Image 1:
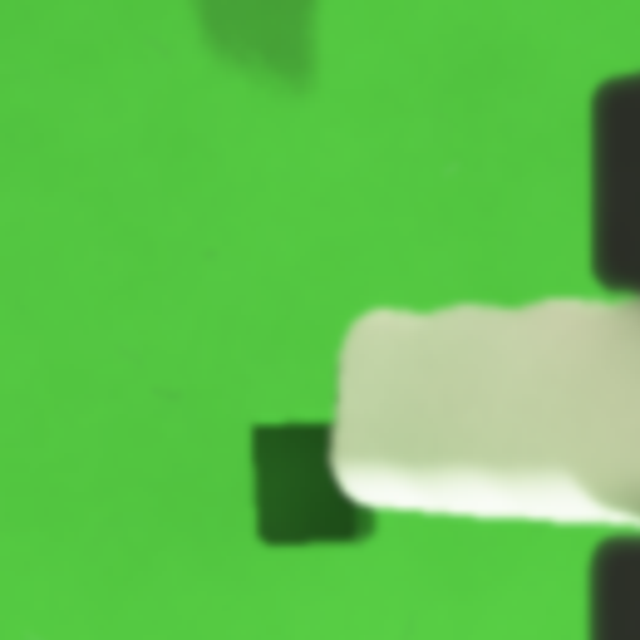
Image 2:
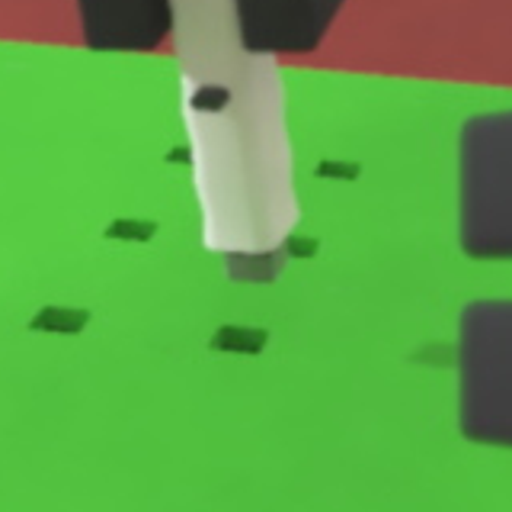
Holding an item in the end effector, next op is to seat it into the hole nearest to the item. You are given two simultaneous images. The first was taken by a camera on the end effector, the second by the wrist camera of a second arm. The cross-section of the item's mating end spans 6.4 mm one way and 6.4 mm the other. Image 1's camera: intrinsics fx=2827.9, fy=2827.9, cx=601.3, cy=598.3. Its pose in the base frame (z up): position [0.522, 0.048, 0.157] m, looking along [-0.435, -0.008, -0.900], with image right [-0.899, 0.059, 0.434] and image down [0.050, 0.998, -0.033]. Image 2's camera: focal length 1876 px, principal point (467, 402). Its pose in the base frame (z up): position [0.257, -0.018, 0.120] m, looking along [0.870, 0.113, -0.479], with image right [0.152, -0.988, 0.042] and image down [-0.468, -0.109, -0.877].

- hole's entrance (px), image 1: (314, 480)
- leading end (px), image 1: (387, 413)
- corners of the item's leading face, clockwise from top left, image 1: (337, 346), (445, 359), (435, 480), (326, 469)
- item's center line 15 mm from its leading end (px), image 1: (531, 414)
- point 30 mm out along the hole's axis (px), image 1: (538, 434)
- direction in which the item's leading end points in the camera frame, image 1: [-0.52, -0.06, 0.85]
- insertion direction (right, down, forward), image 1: [-0.43, 0.03, 0.90]
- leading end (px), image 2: (258, 270)
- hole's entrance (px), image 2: (239, 339)
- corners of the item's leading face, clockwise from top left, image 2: (244, 256), (290, 260), (273, 285), (225, 281)
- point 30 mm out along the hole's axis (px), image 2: (235, 118)
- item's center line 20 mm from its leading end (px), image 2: (237, 125)
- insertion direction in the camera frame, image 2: [-0.04, 0.88, 0.48]
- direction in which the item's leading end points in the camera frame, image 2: [0.07, 0.83, 0.55]
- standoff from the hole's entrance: 10 mm
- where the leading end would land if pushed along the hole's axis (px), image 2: (259, 343)
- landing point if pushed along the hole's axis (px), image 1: (319, 430)
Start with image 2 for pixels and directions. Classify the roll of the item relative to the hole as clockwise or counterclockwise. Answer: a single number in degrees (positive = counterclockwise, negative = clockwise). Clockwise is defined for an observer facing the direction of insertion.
-7
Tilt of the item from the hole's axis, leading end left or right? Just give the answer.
right
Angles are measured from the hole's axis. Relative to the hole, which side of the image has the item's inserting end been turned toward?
Right
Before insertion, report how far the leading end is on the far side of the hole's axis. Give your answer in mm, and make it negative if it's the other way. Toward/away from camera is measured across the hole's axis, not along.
-1
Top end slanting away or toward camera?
toward
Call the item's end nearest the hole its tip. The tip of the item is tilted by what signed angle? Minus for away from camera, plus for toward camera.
-4°
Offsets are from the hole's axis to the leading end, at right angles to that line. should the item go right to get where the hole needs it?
no
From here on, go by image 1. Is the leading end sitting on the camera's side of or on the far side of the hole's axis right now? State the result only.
far side
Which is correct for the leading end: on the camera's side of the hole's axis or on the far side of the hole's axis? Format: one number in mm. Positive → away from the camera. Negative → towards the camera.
1
